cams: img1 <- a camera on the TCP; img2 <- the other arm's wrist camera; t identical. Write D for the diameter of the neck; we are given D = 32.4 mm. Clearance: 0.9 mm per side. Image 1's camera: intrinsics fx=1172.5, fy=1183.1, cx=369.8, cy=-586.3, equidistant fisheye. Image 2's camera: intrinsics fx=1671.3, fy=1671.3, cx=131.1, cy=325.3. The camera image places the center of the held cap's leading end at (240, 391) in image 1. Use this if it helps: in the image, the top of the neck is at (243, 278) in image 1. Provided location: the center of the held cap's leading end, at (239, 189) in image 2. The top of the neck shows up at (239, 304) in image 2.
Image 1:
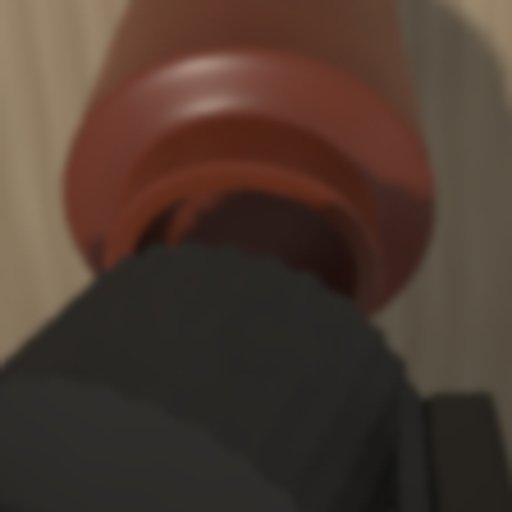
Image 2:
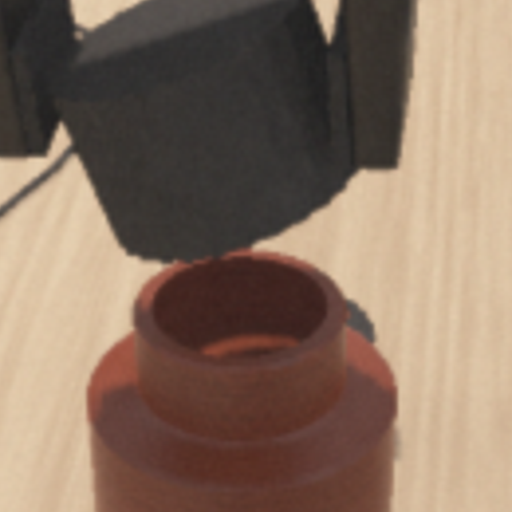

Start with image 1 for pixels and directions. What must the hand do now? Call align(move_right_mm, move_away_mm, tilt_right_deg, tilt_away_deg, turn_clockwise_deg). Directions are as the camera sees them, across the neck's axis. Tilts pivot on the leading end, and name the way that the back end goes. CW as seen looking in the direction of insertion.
align(-0.5, -0.9, 20, 0, 0)
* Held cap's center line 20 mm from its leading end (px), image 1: (154, 506)
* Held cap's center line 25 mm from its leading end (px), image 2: (175, 34)
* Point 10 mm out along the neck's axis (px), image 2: (238, 248)
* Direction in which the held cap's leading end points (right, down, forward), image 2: [0.38, 0.81, 0.45]
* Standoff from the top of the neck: 20.7 mm
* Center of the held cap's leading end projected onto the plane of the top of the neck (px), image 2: (241, 308)
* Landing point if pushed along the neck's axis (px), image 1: (247, 285)

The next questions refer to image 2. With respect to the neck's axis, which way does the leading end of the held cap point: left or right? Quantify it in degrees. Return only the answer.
Right, 19.5°
